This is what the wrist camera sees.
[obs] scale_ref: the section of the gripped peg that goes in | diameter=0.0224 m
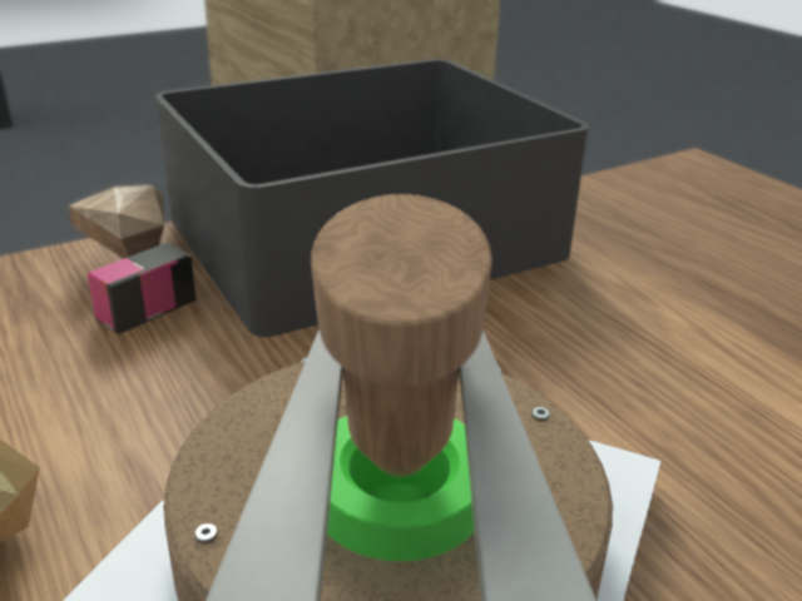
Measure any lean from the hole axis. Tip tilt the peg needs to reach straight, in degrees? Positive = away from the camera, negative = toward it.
-19°
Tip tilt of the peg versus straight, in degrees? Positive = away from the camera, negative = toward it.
+19°
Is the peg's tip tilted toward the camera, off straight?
No.
